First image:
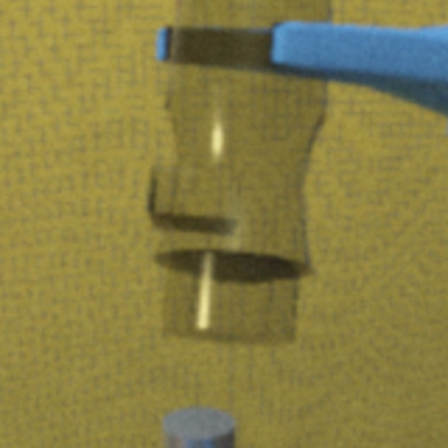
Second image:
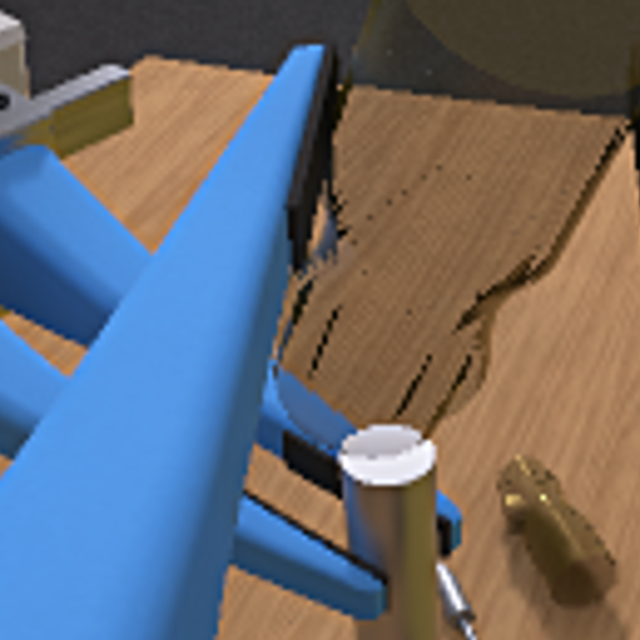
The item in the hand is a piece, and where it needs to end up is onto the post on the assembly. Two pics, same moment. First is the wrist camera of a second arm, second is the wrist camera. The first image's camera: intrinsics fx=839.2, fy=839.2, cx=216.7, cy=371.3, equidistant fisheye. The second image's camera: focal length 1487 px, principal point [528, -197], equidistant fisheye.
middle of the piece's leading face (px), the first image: [227, 338]
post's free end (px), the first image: [198, 422]
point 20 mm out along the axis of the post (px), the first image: [197, 287]
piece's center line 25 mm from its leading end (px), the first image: [241, 163]
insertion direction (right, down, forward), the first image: [0.00, 0.93, 0.38]
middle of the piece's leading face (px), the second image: [360, 383]
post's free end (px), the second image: [387, 454]
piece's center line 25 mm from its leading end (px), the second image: [423, 242]
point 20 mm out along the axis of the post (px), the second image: [379, 307]
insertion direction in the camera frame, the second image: [-0.01, 0.96, 0.26]
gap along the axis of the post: 12.6 mm
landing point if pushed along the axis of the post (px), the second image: [366, 474]
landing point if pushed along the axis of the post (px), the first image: [227, 421]
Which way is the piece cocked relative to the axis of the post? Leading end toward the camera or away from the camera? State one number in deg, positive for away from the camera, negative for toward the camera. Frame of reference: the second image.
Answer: 21
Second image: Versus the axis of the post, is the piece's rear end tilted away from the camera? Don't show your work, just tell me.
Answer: no
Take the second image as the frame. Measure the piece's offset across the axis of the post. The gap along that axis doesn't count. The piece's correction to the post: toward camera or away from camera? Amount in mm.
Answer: Away from camera, 3.3 mm.
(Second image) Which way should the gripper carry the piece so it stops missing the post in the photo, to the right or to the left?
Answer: It should carry it to the right.
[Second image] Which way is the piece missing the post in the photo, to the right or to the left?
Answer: It's missing it to the left.
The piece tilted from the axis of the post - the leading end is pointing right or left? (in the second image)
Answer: left
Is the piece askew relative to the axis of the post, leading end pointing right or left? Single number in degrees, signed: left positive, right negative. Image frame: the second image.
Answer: 15
